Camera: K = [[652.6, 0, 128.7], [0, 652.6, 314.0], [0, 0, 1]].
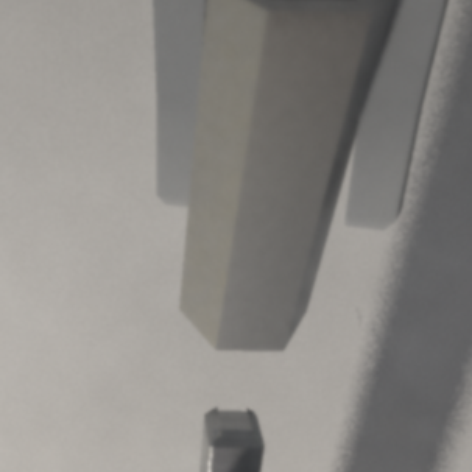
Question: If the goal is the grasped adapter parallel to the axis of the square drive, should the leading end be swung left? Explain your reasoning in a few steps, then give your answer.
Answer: Leading end at (242,312)
30 mm back along its center line: (293,35)
If it were straight, that would be at (275,12)
The difference has a component of 19.7 px right
At about 12.31 px/mm, that's 19.7 / 12.31 = 1.6 mm
Its tail end leans asin(1.6 / 30) = 3° that way, so its leading end points left
Final answer: no
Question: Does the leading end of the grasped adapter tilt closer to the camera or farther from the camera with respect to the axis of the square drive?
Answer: farther
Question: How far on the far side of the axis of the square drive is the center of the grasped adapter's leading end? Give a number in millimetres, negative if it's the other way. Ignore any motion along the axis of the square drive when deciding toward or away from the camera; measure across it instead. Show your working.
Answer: Leading end at (242,312), square drive at (234,419)
Gap along the axis ≈ 12.6 mm
Pushed straight on, it lands at (232,404)
Its miss has a component of 14.9 px farther from the camera
Scale that way ≈ 5.14 px/mm
Offset = 14.9 / 5.14 = 2.9 mm
Final answer: 2.9
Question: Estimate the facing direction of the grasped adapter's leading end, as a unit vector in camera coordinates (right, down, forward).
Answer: [-0.01, 0.72, 0.70]
